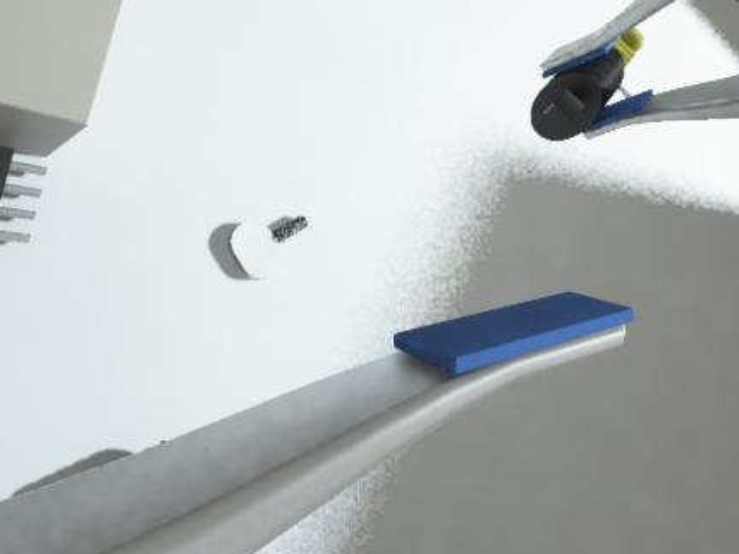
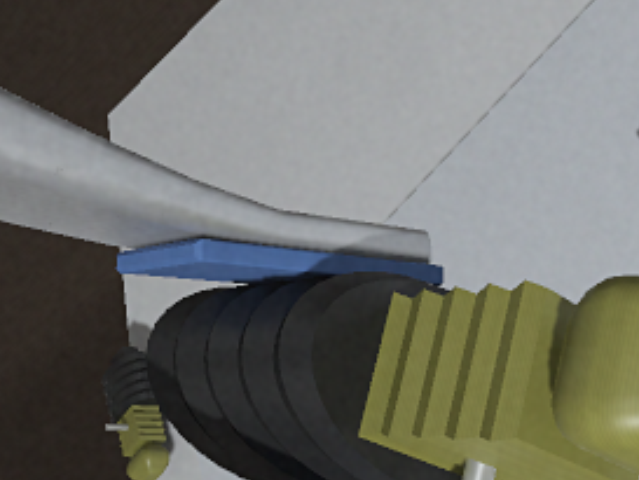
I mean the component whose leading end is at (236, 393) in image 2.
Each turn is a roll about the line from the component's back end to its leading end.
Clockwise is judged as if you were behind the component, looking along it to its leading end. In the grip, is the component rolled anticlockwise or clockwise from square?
clockwise
